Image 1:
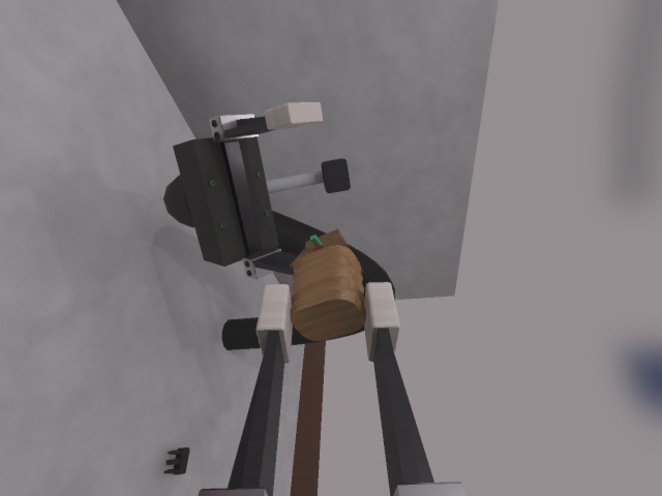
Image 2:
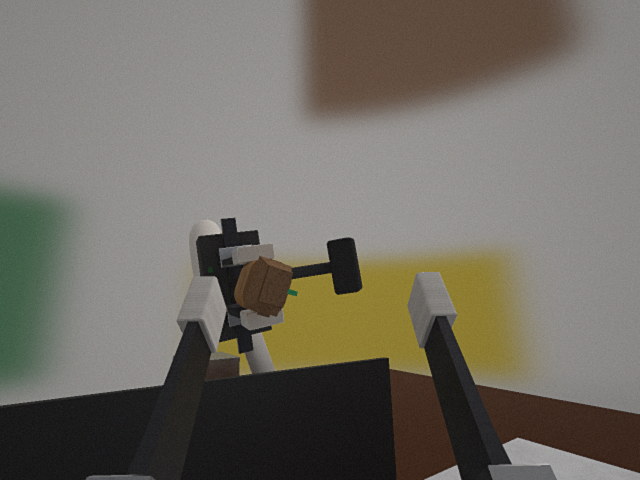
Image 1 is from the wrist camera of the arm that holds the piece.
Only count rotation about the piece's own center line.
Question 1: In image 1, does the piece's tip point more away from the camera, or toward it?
Away

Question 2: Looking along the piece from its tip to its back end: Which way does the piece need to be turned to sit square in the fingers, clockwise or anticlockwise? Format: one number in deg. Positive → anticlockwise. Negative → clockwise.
26

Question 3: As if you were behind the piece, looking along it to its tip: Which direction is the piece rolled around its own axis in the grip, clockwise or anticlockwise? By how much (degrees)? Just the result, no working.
Anticlockwise, 26°

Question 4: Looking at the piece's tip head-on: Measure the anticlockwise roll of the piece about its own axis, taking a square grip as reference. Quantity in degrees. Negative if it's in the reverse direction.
-26
